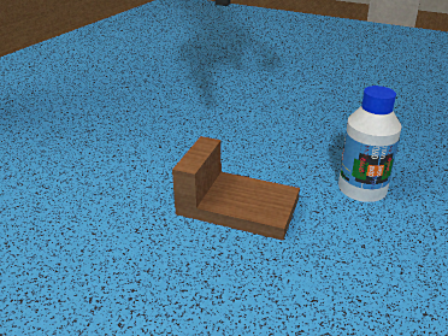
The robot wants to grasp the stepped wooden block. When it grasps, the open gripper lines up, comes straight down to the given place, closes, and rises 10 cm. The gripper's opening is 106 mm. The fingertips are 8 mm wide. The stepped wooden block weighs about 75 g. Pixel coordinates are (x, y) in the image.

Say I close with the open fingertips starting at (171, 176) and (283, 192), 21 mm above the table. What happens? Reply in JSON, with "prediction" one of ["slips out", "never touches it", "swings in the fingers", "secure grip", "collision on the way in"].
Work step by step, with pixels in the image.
Way in: clear.
The fingers overlap it by 28 mm from their tips.
Width at the pads: 21 mm
Once gripped, the pads press on it head-on.
Weight: about 75 g
Center of mass: (224, 189), 25 mm horizontally from the middle of where it's gripped
The pads can hold that.
Answer: {"prediction": "secure grip"}
